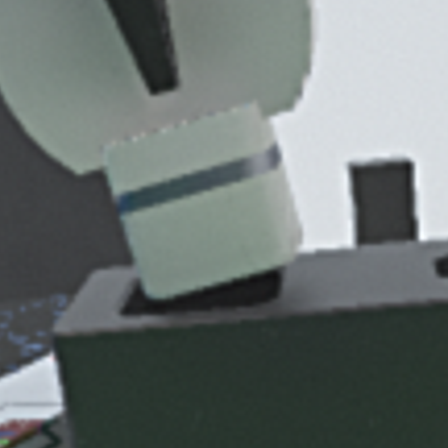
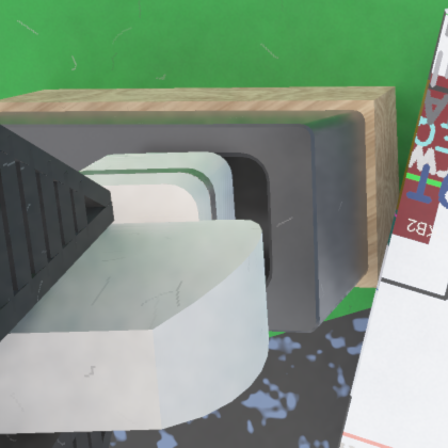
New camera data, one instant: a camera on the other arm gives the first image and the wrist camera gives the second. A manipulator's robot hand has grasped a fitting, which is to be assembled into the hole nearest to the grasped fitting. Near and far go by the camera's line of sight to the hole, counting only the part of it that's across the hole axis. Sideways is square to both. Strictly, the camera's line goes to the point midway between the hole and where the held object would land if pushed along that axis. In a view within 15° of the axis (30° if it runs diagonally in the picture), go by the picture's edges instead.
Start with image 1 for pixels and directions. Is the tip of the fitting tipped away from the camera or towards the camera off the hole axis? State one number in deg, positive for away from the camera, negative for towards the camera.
-7
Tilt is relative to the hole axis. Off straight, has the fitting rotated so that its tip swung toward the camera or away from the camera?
Toward the camera
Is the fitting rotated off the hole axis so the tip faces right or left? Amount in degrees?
10° right
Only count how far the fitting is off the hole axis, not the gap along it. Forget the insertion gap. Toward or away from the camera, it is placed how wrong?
Too much toward the camera
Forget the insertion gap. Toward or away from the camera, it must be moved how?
Away from the camera
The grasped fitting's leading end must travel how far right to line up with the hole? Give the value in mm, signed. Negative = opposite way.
-5
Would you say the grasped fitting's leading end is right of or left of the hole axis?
Right
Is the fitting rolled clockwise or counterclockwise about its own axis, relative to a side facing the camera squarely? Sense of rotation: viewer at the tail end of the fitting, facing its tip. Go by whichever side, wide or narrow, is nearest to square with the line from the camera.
Clockwise
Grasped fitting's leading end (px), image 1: (228, 270)
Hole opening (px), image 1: (201, 288)
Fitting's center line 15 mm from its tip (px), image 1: (202, 183)
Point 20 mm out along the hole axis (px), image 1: (186, 171)
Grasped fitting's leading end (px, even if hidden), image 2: (167, 218)
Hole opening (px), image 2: (202, 224)
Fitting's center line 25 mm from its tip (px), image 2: (120, 264)
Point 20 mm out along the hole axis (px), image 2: (149, 249)
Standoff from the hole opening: 3 mm
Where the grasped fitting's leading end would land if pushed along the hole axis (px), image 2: (176, 215)
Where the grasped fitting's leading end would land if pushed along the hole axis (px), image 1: (231, 288)
